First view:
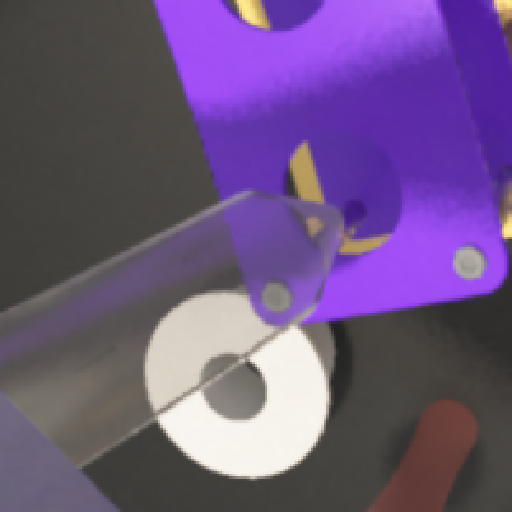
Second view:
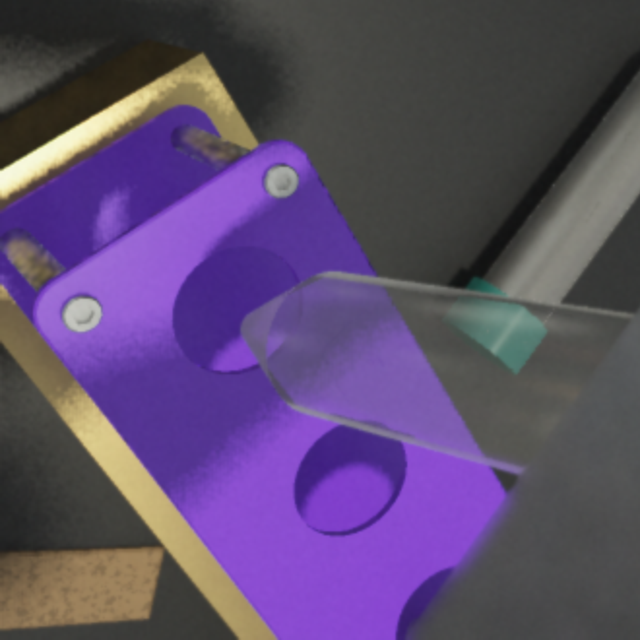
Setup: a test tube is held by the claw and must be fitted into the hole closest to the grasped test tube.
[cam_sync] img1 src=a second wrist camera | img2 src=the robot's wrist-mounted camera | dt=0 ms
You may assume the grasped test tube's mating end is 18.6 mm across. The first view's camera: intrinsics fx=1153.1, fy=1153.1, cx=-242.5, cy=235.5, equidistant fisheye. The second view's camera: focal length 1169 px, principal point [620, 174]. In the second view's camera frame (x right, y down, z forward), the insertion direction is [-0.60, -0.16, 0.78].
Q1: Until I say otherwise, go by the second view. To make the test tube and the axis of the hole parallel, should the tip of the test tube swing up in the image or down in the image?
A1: Up

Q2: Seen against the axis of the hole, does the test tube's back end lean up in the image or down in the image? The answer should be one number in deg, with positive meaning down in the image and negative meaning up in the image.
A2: -5

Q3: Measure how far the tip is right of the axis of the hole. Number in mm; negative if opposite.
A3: -1.3
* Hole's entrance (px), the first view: [341, 195]
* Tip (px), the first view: [330, 220]
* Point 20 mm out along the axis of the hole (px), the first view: [301, 236]
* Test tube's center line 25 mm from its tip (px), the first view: [229, 281]
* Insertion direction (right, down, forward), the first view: [0.69, -0.30, 0.66]
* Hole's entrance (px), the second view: [240, 310]
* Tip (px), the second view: [255, 327]
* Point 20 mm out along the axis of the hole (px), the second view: [291, 348]
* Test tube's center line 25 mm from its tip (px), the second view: [369, 351]
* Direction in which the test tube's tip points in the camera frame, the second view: [-0.77, -0.04, 0.64]
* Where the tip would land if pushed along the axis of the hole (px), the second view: [230, 309]
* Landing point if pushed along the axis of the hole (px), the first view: [349, 200]

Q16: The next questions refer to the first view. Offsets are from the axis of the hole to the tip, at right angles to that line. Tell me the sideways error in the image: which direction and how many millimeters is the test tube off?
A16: Right, 1.3 mm
